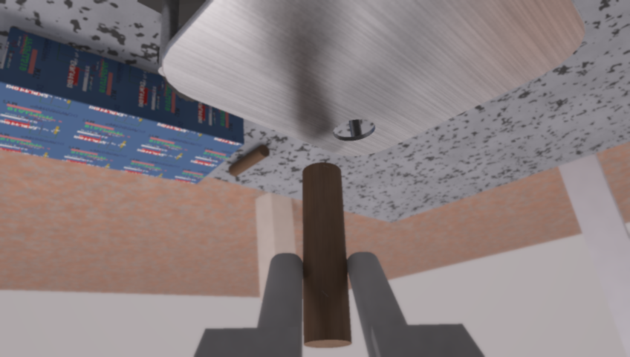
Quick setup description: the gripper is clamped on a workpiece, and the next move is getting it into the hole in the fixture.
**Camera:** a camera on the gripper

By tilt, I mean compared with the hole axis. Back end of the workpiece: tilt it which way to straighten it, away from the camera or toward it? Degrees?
Away from the camera, 8°
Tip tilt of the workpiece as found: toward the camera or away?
As found, the tip is tilted 8° away from the camera.
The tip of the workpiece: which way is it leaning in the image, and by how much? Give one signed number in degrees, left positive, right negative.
-4°
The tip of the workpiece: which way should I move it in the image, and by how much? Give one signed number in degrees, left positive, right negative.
4°
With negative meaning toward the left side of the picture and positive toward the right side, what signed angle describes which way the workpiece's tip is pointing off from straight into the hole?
+4°
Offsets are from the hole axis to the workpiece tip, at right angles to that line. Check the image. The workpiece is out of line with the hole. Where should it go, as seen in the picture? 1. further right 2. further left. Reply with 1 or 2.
1
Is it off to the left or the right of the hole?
left
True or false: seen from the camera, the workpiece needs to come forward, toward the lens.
True
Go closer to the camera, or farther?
Closer.
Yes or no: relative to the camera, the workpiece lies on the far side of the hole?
Yes
